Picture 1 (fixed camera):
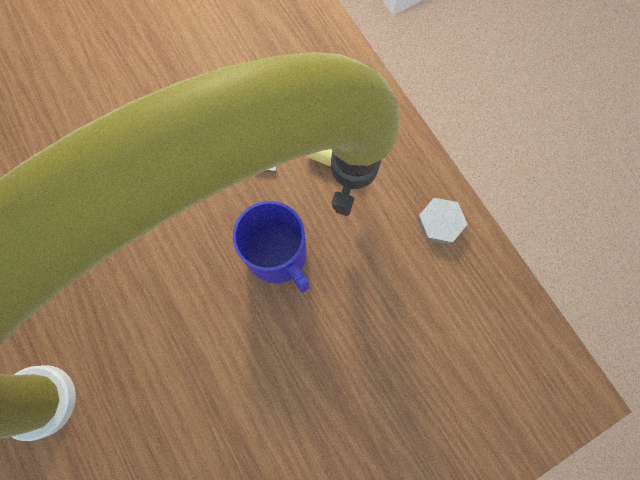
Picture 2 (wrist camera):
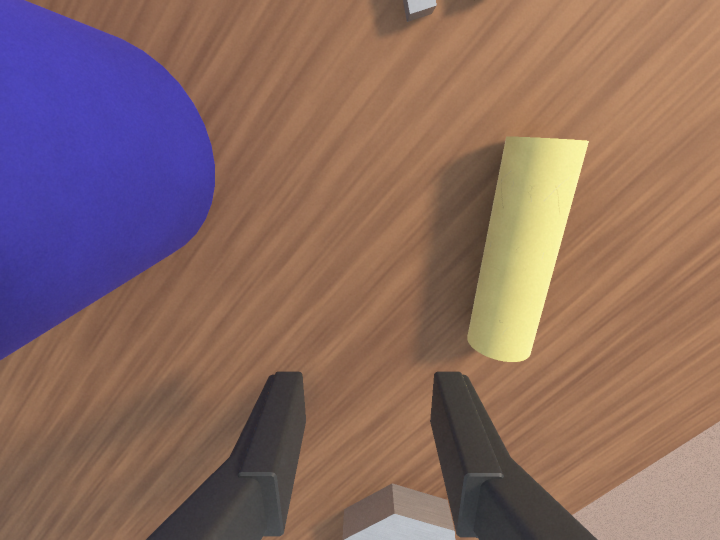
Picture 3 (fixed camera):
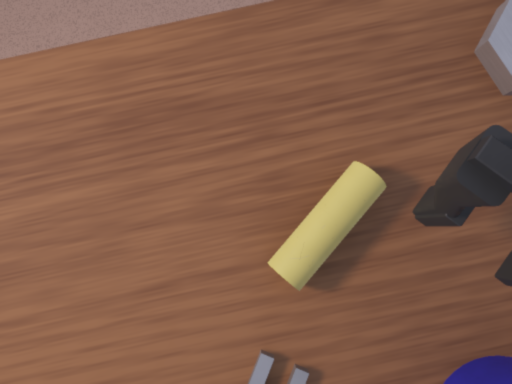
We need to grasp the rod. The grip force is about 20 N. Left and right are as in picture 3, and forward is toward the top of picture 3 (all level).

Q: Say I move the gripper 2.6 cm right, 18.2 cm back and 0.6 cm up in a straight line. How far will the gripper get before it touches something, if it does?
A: About 4.3 cm
